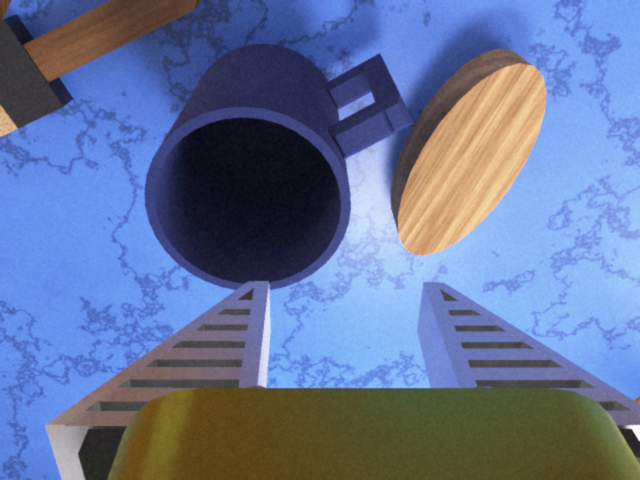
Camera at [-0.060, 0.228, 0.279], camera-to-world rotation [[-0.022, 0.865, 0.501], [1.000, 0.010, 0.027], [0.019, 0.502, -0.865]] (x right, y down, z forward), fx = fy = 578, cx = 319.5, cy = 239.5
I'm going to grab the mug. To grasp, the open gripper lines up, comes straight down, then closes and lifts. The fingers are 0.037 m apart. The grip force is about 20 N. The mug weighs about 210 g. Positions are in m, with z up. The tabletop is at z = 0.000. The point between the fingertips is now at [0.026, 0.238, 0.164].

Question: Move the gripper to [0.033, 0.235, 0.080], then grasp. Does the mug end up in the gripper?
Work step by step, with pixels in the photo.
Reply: Open fingertips: [274, 186] and [372, 187]
Their height above the table: 0.080 m
Way in: clear.
The fingers overlap it by 0.017 m from their tips.
Width at the pads: 0.003 m
Once gripped, the pads press on it about 10° from head-on.
Weight: about 210 g
Center of mass: [272, 143], 0.029 m horizontally from the middle of where it's gripped
The pads can hold that.
Answer: Yes
